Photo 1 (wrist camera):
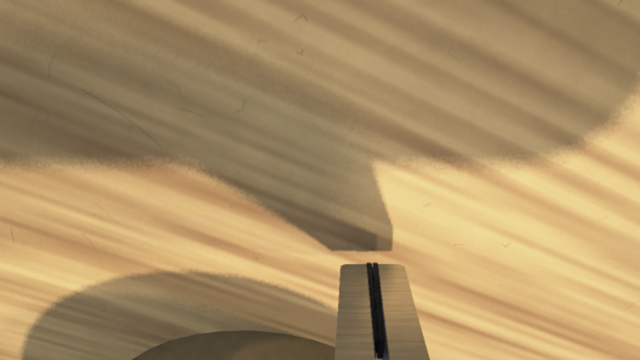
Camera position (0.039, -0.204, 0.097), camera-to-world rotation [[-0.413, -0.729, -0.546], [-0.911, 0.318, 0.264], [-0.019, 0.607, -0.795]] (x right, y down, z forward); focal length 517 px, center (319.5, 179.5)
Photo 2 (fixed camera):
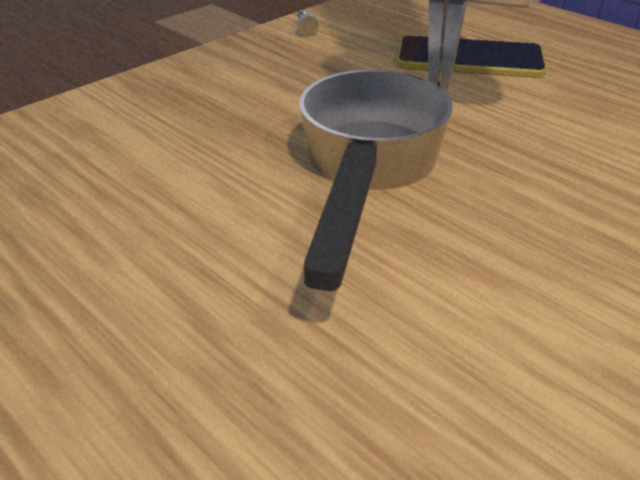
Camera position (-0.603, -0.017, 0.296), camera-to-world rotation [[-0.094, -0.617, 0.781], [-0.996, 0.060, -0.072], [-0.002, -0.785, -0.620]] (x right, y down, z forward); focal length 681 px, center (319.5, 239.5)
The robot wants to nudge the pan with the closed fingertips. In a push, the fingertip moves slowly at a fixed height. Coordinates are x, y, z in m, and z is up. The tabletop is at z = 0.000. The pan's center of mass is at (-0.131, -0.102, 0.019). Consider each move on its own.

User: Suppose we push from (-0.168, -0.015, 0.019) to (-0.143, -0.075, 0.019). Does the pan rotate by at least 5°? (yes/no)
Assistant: no

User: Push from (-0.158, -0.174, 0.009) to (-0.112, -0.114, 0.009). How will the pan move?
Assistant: It slides, and turns counterclockwise by about 30° (seen from above).

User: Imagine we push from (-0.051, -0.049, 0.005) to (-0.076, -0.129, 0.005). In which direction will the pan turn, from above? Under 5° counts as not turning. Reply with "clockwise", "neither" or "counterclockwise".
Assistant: clockwise
